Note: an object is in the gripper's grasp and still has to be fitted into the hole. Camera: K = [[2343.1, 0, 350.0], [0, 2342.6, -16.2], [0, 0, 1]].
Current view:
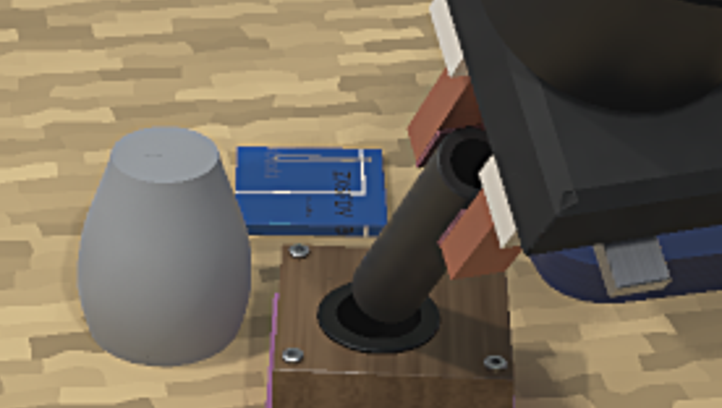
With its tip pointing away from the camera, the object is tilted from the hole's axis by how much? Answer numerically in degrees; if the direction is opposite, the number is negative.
32.3

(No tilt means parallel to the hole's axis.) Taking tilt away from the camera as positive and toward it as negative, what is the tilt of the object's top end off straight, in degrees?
-32.3°

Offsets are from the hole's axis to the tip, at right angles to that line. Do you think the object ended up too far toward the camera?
Yes

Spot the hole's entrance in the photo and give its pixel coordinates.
(378, 313)

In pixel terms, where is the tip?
(387, 288)

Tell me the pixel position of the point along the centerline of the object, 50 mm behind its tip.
(435, 220)

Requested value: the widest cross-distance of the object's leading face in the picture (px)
73 px

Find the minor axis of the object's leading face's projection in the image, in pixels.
65 px

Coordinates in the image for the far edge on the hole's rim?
(380, 289)

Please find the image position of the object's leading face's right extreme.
(422, 293)

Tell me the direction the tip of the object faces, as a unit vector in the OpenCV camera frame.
[-0.25, 0.48, 0.84]

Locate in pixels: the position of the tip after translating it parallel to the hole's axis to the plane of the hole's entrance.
(385, 322)

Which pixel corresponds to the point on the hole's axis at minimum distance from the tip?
(380, 279)
